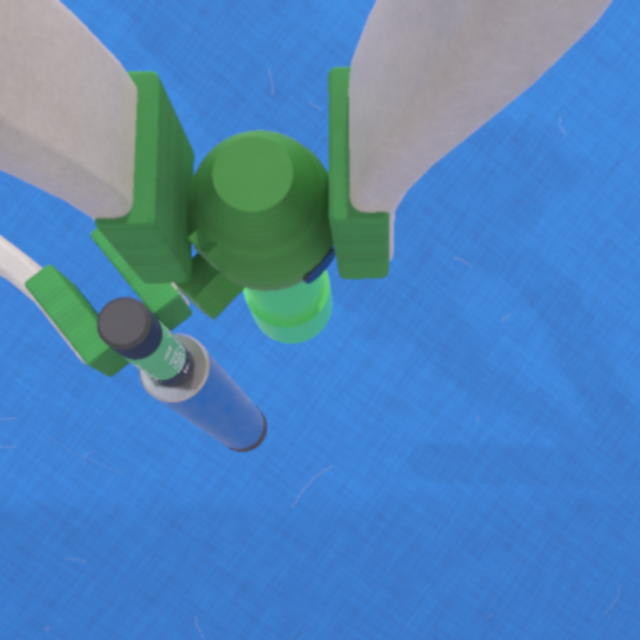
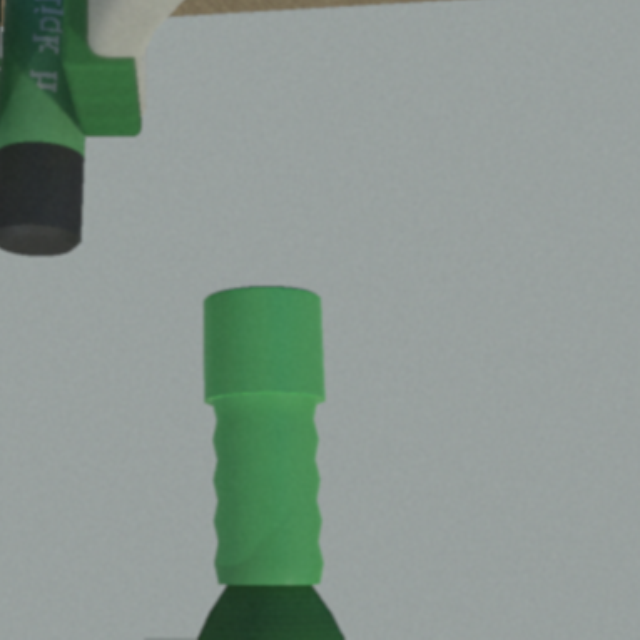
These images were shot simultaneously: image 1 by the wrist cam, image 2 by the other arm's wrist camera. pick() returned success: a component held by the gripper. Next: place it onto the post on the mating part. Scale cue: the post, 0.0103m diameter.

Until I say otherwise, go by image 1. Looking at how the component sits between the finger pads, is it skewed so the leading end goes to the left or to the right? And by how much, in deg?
left, 1 deg
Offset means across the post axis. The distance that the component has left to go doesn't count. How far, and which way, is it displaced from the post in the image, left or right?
32 mm right
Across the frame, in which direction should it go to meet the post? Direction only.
left
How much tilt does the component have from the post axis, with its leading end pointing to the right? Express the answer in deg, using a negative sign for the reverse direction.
-1
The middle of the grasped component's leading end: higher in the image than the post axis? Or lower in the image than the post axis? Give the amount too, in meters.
higher, 0.003 m
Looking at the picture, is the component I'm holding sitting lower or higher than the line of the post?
higher
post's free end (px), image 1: (122, 321)
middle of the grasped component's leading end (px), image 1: (292, 305)
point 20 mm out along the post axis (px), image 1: (89, 293)
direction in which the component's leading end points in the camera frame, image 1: [-0.01, 0.21, 0.98]
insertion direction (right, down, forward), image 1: [0.01, 0.20, 0.98]
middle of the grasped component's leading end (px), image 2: (261, 299)
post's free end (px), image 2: (35, 246)
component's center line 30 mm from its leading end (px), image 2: (268, 545)
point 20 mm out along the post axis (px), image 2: (25, 426)
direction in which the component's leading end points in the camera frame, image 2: [0.00, -0.96, 0.29]
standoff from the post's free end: 0.001 m
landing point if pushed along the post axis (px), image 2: (261, 289)
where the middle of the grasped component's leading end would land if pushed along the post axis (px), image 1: (293, 306)
